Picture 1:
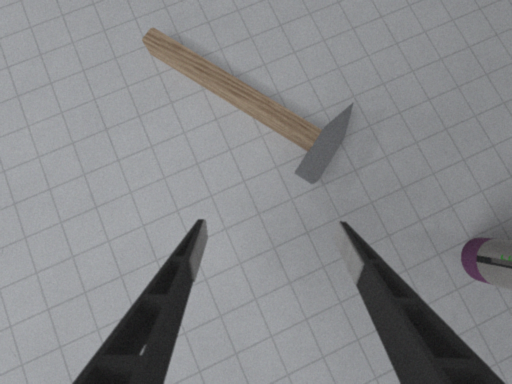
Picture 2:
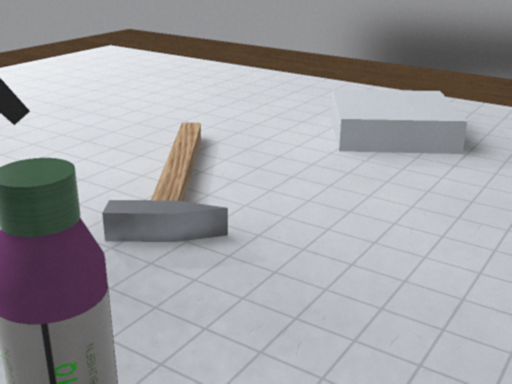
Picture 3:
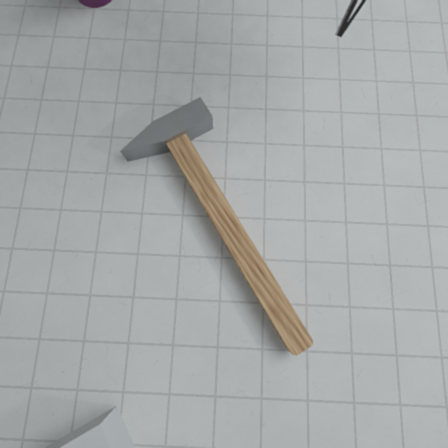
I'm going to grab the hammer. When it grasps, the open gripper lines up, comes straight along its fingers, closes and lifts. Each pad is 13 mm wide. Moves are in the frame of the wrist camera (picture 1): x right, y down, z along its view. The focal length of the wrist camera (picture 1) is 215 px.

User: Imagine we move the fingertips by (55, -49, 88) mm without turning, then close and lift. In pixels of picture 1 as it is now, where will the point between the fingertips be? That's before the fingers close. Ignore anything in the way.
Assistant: (321, 163)

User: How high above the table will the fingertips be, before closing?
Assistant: 11 mm

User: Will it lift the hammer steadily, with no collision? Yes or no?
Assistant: Yes

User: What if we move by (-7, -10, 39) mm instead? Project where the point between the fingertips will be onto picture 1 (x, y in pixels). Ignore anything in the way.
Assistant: (257, 207)

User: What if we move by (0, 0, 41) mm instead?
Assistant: (267, 220)
